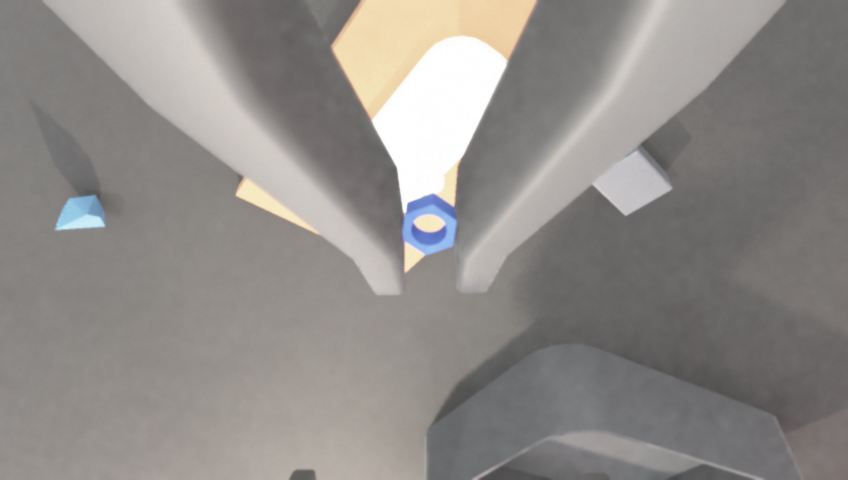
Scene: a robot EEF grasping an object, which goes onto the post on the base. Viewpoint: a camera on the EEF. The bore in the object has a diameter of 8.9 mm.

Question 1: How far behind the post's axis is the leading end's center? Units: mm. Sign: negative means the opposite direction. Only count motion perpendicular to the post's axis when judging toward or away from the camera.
1

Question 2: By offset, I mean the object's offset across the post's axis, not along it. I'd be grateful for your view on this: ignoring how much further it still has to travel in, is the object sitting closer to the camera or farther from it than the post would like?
farther

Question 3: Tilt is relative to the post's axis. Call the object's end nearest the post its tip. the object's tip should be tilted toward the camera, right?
yes

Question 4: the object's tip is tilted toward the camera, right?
no
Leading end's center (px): (429, 217)
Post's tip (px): (429, 184)
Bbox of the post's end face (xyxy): [415, 174, 443, 195]
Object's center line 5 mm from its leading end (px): (429, 226)
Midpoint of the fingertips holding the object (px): (429, 249)
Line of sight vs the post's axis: 41°
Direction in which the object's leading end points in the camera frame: [0.05, -0.53, 0.85]
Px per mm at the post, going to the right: 3.7
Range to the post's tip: 15.6 cm
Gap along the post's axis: 12 mm
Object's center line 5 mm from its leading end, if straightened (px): (429, 230)
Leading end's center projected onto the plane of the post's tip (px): (429, 187)
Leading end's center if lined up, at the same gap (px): (429, 214)
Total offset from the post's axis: 1 mm
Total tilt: 15°
